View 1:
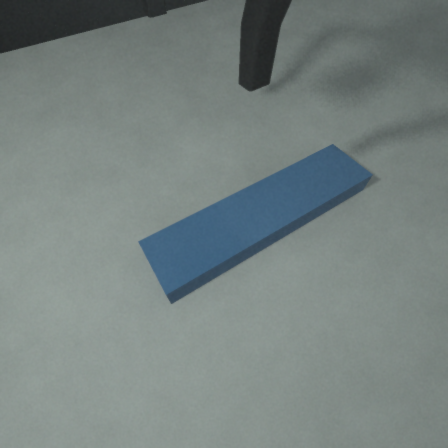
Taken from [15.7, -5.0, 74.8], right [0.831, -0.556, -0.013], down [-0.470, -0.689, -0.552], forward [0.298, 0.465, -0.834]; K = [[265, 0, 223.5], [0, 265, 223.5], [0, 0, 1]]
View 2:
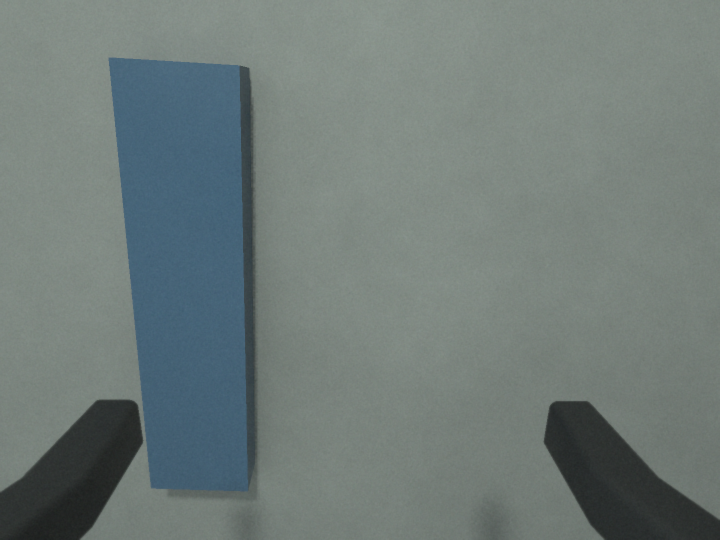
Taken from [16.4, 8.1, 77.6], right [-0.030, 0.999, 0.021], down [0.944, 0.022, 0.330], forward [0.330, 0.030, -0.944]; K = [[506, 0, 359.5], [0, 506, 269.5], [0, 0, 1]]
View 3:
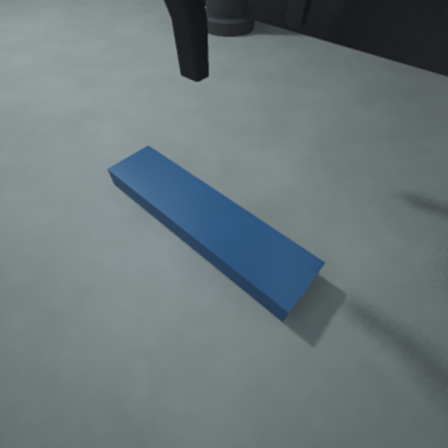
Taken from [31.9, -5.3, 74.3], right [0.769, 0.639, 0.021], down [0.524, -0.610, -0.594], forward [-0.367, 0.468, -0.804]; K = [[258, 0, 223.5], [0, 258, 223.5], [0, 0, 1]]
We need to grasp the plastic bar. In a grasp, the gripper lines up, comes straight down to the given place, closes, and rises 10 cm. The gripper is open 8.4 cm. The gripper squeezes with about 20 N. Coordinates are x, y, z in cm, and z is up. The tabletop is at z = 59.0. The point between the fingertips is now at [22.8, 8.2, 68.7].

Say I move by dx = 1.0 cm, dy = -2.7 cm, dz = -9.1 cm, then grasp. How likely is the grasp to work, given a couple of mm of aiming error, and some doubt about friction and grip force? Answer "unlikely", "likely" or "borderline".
unlikely

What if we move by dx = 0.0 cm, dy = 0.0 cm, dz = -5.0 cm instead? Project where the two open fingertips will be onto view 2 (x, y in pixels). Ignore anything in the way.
[205, 320] and [485, 322]

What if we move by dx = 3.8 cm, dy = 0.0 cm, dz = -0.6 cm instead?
[168, 538] and [513, 537]

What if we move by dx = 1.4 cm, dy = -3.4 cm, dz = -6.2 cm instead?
[115, 341] and [370, 342]

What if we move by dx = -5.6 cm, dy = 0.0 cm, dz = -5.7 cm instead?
[198, 123] and [501, 128]

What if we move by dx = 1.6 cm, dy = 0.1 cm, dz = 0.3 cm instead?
[145, 497] and [544, 496]

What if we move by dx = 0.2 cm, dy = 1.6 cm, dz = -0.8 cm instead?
[226, 411] and [600, 412]

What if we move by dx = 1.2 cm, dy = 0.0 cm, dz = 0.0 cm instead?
[147, 470] and [538, 469]

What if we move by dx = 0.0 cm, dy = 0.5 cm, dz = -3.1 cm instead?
[203, 352] and [520, 353]
